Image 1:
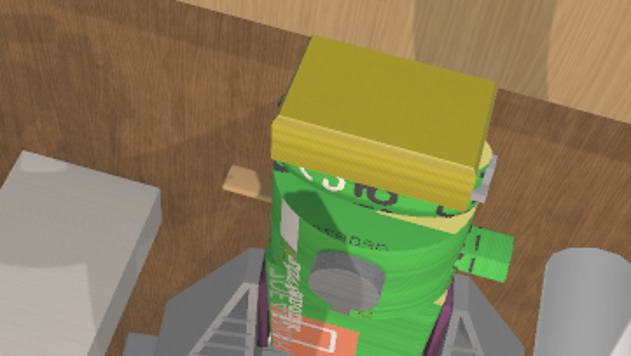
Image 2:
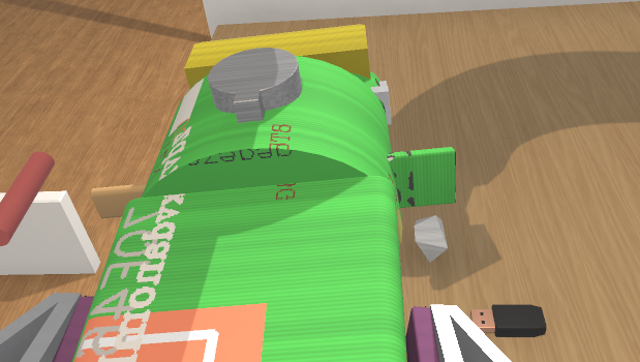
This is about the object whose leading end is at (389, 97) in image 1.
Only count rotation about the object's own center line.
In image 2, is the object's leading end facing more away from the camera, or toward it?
away
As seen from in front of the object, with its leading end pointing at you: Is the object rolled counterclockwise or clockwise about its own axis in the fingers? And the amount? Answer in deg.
clockwise, 10 degrees
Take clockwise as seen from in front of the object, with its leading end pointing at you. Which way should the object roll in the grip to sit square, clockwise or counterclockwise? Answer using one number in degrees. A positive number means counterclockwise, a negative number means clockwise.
+10
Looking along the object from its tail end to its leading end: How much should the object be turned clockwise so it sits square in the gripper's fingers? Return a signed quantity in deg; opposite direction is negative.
+10
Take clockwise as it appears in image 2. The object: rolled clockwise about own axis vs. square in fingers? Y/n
no
